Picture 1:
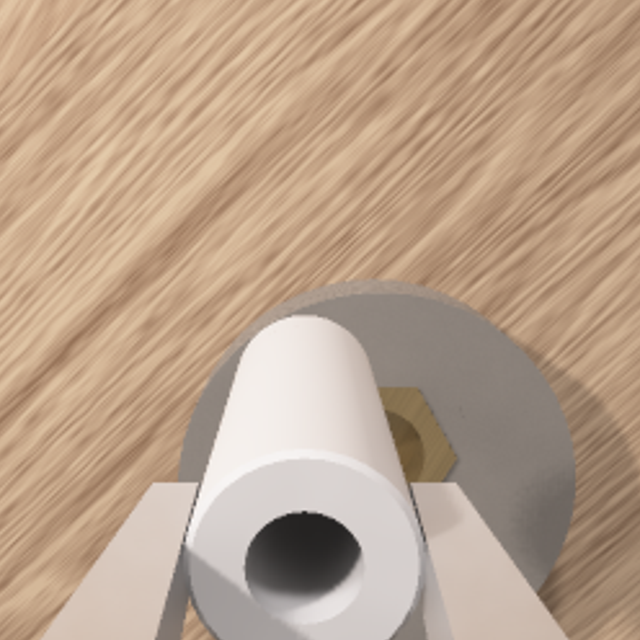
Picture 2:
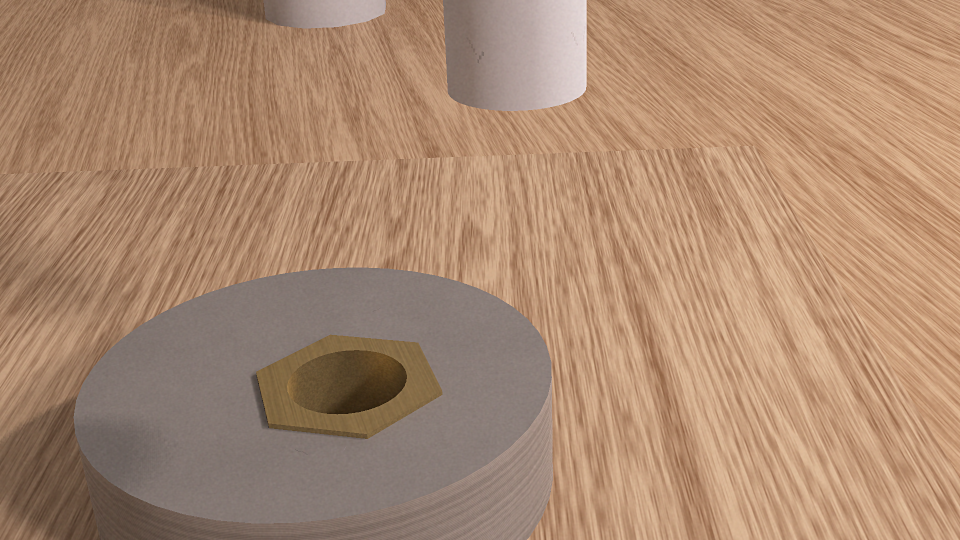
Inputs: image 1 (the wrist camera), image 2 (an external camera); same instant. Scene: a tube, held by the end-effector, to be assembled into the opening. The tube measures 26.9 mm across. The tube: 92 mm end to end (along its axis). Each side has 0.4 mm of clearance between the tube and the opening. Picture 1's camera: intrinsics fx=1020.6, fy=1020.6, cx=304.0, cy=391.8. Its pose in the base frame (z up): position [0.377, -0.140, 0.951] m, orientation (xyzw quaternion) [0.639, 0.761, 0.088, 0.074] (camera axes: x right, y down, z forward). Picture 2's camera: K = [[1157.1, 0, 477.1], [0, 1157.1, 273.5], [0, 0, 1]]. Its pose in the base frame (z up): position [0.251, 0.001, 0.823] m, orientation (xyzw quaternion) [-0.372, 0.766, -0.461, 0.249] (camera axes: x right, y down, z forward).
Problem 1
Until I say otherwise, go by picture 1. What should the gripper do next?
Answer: Move the tube 19.3 mm to the right and 37.6 mm toward the bottom of the picture. Then push it straight in.
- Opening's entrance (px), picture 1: (374, 457)
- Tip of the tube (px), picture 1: (304, 382)
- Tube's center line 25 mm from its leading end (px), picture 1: (304, 414)
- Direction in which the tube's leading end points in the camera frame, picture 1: [0.00, -0.23, 0.97]
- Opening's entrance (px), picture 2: (347, 380)
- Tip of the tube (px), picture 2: (516, 88)
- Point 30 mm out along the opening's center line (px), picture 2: (335, 264)
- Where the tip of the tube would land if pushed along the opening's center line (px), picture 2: (524, 402)
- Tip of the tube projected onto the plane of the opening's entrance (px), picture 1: (304, 322)
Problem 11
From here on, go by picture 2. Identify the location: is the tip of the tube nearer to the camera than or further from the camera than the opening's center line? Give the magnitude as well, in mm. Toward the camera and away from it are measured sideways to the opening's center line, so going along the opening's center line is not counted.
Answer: 14.5 mm nearer
